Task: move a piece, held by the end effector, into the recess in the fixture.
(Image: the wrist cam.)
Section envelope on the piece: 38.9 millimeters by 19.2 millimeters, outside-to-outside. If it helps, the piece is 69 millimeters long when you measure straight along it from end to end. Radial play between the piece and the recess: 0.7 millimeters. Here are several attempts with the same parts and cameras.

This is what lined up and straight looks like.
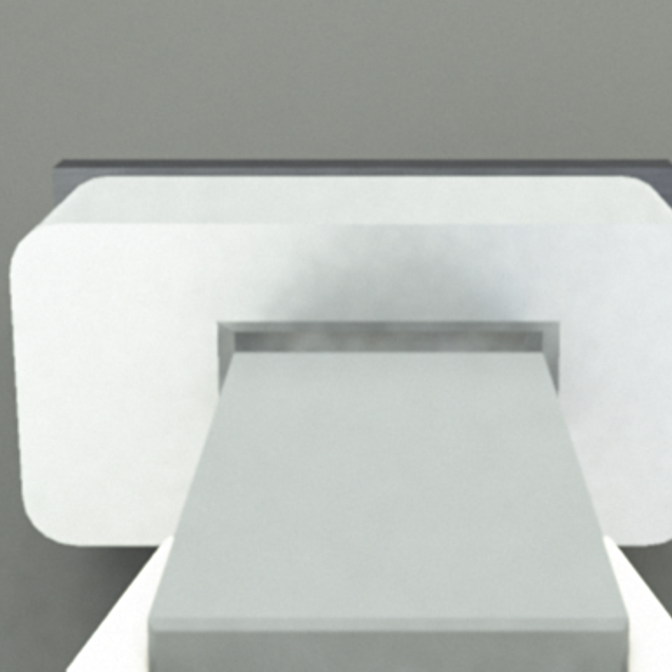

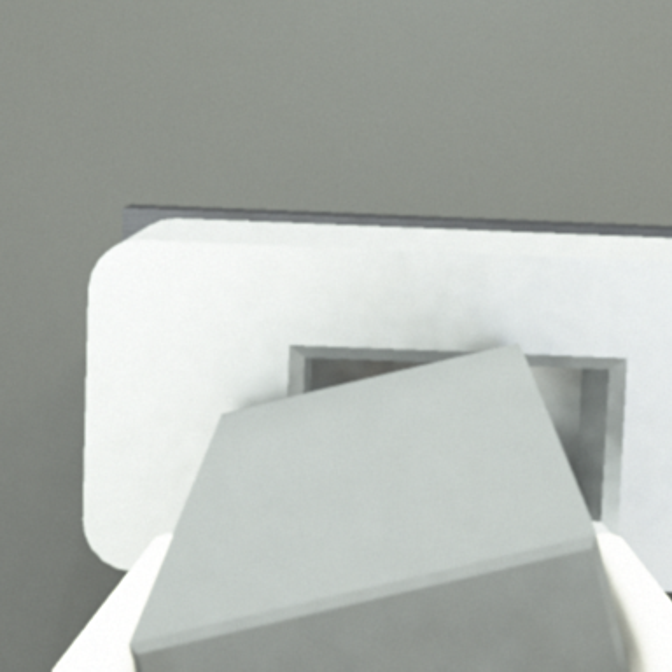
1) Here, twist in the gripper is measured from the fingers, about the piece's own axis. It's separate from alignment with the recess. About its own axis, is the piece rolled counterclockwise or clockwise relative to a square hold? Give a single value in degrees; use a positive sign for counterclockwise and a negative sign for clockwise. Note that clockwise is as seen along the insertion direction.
13.6
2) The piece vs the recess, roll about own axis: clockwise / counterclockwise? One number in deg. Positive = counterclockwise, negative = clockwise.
16.0
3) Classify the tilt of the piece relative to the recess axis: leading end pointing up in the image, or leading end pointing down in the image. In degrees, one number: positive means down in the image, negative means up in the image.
-2.9
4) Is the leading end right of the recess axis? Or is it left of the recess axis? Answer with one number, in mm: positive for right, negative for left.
-8.8
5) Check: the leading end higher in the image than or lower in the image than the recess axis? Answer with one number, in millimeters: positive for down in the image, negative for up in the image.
-0.6
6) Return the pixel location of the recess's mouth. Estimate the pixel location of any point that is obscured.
[454, 443]
